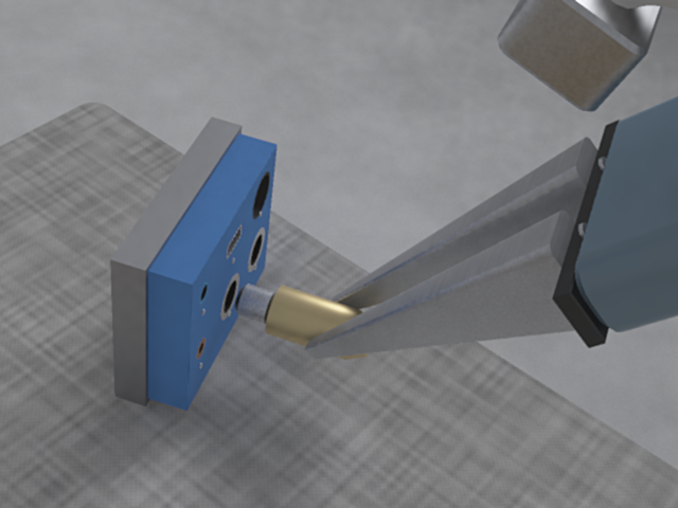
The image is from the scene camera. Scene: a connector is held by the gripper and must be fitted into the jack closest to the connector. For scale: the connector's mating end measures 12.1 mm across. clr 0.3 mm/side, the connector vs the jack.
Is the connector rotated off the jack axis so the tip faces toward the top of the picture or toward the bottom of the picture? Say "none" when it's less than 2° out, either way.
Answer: none
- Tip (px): [239, 297]
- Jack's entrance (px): [230, 296]
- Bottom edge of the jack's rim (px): [224, 313]
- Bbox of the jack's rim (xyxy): [223, 280, 236, 313]
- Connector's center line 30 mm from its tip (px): [315, 322]
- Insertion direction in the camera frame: [-0.95, -0.29, 0.14]
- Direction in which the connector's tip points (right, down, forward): [-0.94, -0.30, 0.15]
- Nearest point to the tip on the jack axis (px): [239, 299]
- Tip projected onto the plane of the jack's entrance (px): [230, 295]
